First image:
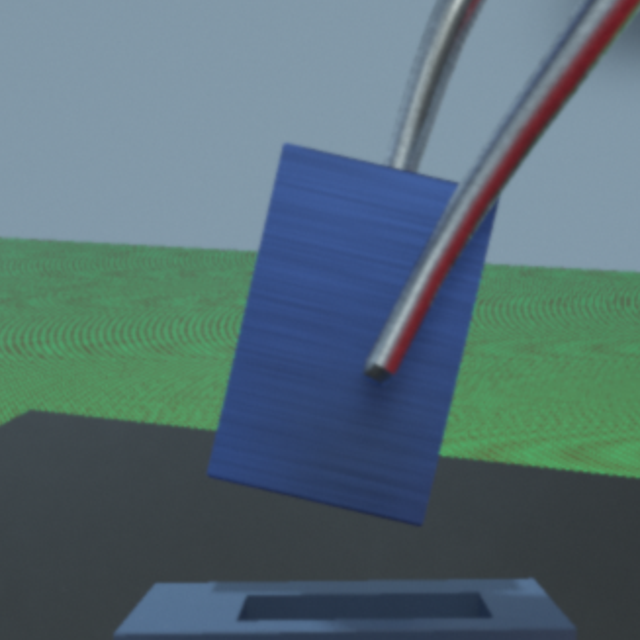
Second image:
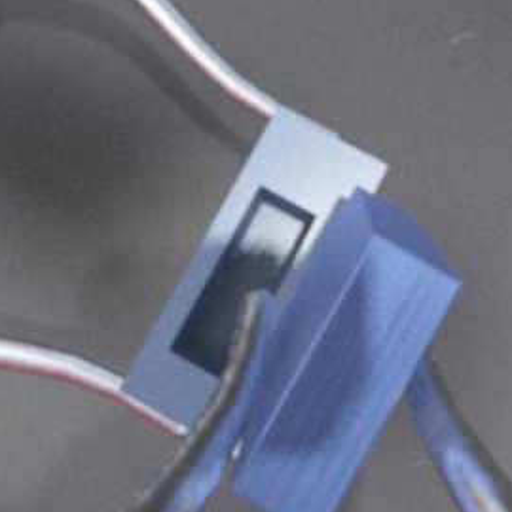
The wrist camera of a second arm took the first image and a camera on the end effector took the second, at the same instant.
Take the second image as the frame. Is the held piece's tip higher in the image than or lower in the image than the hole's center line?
lower
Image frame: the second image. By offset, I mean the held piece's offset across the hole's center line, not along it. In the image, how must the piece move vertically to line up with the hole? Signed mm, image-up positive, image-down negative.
+1 mm
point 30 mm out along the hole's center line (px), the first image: [362, 402]
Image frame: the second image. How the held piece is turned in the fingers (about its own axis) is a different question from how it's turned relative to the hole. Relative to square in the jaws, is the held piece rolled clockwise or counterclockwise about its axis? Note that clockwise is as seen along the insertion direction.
clockwise
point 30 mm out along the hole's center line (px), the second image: [234, 273]
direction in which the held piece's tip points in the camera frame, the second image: [-0.02, 0.04, 1.00]
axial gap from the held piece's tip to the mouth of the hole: 13 mm
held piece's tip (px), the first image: [315, 499]
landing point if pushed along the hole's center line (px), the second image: [334, 286]
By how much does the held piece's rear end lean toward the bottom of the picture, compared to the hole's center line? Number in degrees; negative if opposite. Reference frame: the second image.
+15
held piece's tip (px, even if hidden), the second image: [337, 283]
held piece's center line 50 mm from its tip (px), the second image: [346, 376]
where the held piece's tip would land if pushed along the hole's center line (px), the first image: [317, 578]
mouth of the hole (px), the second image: [245, 281]
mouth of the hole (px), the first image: [363, 605]
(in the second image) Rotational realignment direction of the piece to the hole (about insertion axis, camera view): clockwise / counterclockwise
counterclockwise
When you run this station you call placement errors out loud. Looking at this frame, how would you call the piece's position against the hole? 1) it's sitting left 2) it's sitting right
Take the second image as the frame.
2
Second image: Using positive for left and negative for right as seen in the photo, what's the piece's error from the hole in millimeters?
-18 mm
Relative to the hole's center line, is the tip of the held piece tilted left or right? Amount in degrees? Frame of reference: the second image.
right, 1°
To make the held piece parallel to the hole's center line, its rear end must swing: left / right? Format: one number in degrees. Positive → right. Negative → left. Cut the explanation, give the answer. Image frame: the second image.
+1
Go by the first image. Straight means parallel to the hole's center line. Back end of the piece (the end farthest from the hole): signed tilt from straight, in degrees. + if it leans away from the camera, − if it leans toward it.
6°
